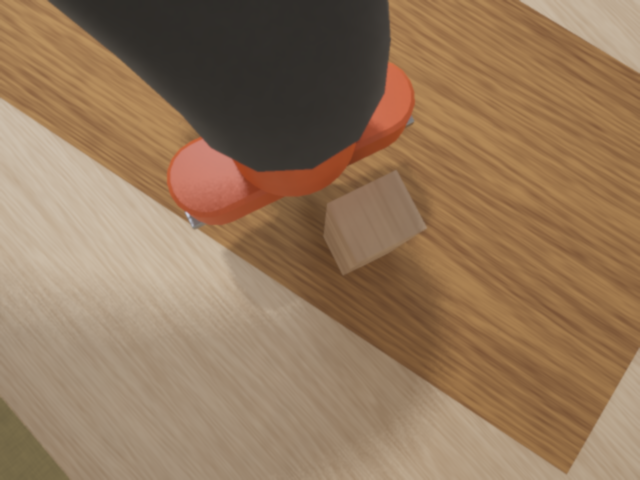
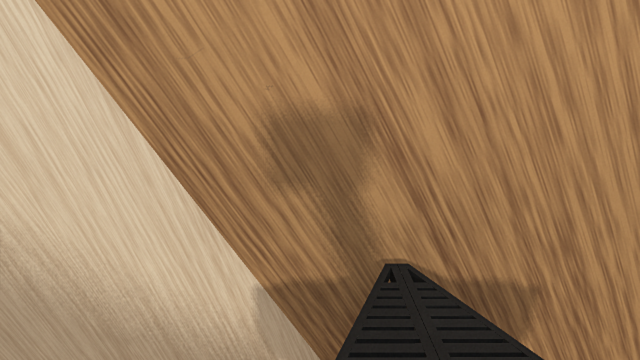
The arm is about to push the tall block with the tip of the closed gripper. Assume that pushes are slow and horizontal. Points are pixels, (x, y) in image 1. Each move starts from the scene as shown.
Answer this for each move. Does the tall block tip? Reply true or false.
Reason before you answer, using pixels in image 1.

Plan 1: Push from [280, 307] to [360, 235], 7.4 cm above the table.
Center of mass: [364, 233]
The push is 7.4 cm up, and the edge of the base is 1.7 cm past the center of mass.
Tipping takes table friction over about 0.2, and most tables have more.
Answer: true

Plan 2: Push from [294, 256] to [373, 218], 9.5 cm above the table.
Center of mass: [364, 233]
The push is 9.5 cm up, and the edge of the base is 1.6 cm past the center of mass.
Tipping takes table friction over about 0.2, and most tables have more.
Answer: true
